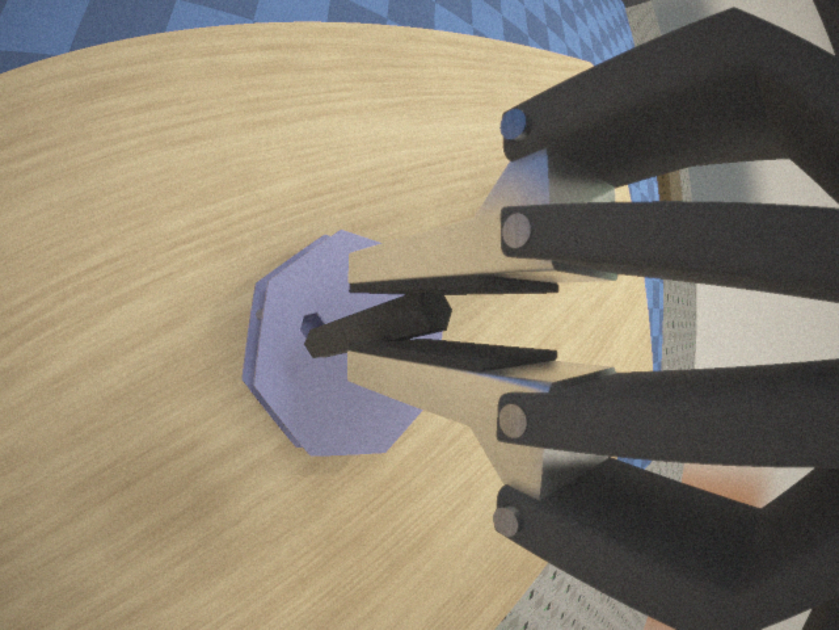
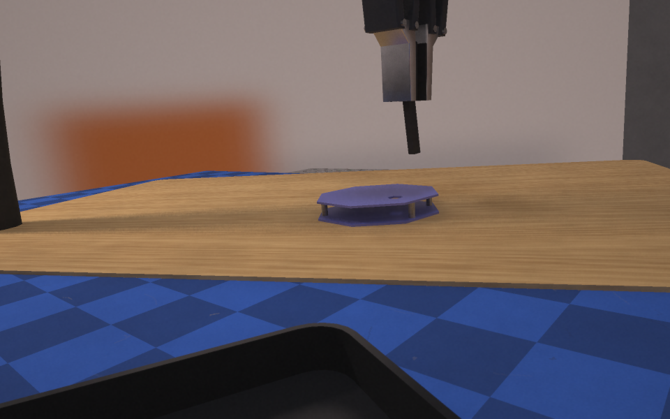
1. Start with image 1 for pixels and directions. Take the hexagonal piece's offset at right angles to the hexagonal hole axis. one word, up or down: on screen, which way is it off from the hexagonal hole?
down
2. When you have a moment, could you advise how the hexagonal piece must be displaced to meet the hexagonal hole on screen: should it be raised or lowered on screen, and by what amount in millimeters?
Raised, 5.7 mm
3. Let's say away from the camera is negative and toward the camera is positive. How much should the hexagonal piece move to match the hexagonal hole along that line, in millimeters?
-15.8 mm
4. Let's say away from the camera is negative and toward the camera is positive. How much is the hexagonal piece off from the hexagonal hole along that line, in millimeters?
+15.8 mm
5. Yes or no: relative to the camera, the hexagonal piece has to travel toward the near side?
No
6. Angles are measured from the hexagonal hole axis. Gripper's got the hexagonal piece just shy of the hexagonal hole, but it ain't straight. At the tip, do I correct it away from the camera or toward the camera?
Toward
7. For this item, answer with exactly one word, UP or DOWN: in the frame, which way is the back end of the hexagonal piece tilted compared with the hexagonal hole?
UP
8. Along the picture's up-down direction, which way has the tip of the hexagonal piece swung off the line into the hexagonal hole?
Downward
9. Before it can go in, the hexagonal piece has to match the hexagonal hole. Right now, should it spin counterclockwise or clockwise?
counterclockwise
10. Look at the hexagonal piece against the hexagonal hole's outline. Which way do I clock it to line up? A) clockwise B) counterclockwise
B
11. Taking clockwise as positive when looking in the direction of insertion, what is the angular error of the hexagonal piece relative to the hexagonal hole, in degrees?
13°
